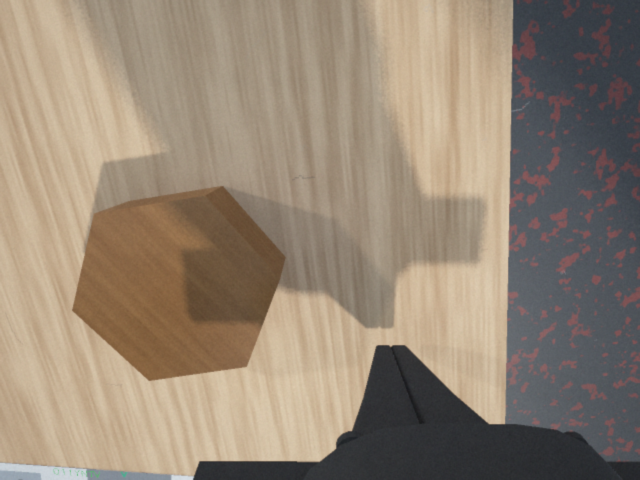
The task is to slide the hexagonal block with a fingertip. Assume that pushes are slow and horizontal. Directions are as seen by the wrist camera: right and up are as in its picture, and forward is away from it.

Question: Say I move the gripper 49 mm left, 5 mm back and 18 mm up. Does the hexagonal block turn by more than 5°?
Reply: No
